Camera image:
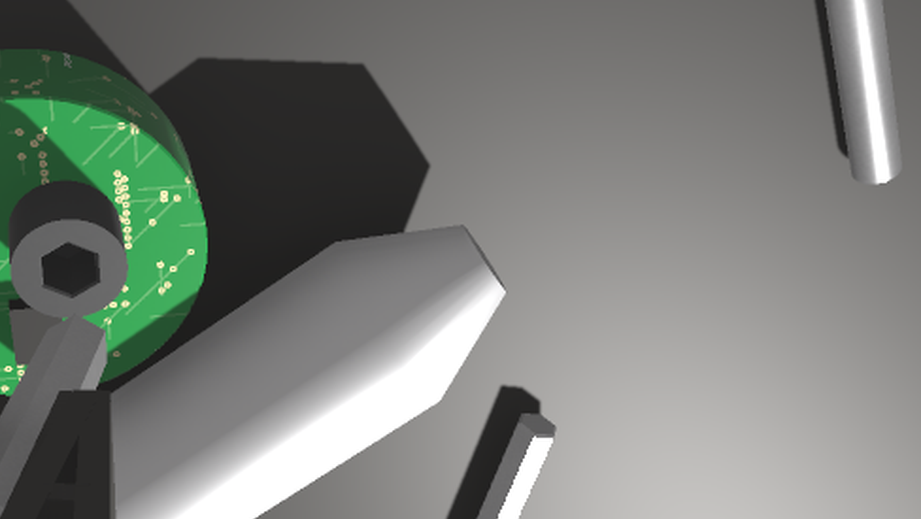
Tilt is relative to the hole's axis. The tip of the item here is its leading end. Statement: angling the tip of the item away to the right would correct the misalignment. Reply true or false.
false

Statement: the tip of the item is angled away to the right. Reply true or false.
true

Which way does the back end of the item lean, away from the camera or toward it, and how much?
Toward the camera, 15 degrees.

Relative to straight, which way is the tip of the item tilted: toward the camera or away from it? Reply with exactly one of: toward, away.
away

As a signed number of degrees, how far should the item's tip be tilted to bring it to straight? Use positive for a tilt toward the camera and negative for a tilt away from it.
+15°

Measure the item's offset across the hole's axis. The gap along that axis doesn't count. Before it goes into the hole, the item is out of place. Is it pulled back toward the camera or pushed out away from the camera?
Pulled back
